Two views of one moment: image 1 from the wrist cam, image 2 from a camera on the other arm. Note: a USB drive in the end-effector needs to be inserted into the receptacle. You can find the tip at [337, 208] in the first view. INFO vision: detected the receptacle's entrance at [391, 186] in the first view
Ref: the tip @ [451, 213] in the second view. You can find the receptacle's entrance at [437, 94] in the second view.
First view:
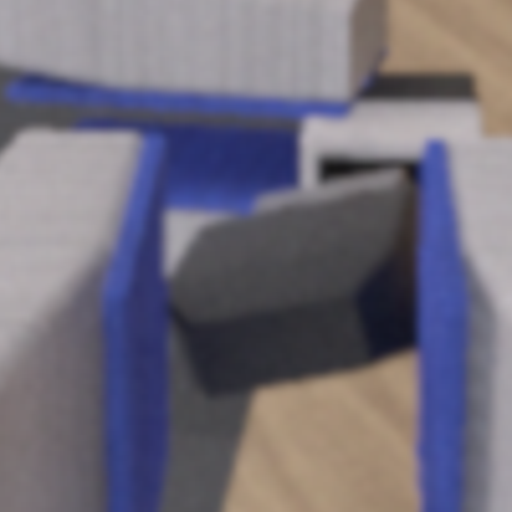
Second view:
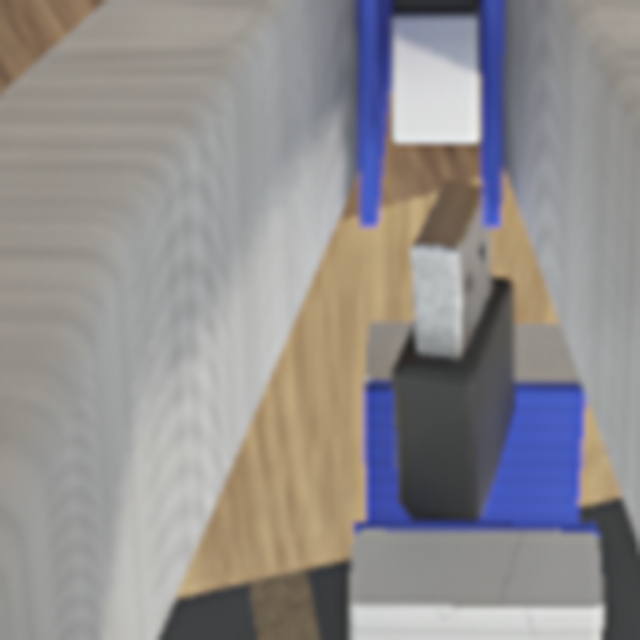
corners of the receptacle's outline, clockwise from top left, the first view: [317, 156], [466, 159], [464, 216], [316, 213]
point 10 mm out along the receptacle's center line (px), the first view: [390, 223]
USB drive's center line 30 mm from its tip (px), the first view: [285, 328]
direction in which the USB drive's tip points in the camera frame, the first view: [0.13, -0.27, 0.95]
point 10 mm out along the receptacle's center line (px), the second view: [437, 181]
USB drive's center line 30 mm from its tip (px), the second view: [459, 470]
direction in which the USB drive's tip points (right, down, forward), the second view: [-0.02, -0.93, -0.37]
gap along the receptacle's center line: 10.6 mm
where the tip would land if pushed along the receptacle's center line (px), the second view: [451, 120]
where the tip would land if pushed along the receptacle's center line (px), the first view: [341, 170]
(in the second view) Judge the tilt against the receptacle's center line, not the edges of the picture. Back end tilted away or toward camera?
toward
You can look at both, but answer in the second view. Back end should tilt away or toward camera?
away
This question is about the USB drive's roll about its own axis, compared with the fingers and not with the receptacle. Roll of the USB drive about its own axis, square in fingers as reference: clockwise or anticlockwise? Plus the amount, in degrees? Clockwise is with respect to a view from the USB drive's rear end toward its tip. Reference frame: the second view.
anticlockwise, 14°
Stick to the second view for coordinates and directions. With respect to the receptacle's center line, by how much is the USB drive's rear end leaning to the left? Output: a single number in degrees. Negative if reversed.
-2
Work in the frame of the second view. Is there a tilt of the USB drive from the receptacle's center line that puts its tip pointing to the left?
yes
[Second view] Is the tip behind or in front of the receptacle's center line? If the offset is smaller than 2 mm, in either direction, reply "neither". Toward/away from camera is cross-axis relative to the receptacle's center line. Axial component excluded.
in front
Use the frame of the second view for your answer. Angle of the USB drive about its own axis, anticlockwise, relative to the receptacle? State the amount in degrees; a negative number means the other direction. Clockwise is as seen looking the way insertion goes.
14
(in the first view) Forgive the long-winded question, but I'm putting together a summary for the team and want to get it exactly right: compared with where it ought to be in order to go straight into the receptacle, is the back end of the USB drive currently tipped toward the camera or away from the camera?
Toward
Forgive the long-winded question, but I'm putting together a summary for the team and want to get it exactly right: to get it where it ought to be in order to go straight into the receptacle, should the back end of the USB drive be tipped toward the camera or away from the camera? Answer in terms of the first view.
Away
